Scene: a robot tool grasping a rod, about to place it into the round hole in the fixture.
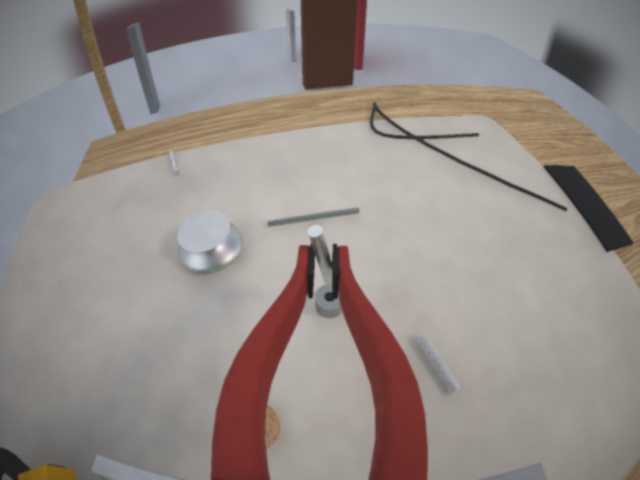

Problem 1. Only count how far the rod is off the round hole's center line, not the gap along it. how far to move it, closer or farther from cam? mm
farther, 4.6 mm

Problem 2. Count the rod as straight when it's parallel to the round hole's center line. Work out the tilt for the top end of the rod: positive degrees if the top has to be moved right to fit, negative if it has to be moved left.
+11°

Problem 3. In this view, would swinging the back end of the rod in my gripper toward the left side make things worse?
Yes
